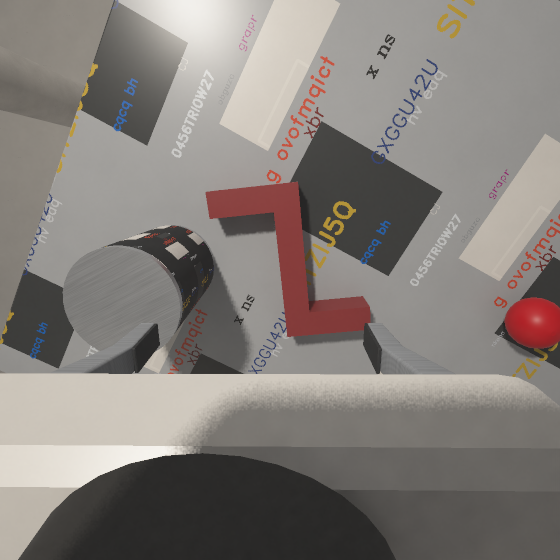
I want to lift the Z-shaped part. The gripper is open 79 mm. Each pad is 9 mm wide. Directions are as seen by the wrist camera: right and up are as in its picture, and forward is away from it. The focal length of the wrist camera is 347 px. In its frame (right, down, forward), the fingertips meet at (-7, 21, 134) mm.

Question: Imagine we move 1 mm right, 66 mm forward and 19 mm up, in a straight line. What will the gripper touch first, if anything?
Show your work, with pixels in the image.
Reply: Path of the gripper's tip: (260, 334) to (269, 283)
Height above the table: 191 mm to 123 mm
Nothing is in the way.
Answer: Nothing
